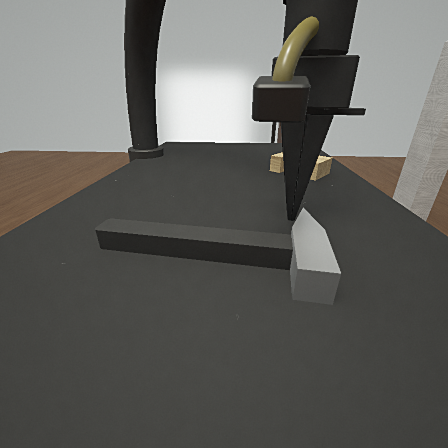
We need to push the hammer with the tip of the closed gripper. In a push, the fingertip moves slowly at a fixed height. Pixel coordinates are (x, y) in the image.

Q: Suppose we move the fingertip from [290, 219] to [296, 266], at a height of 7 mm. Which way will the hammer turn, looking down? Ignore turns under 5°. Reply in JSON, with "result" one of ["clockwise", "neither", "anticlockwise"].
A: {"result": "neither"}
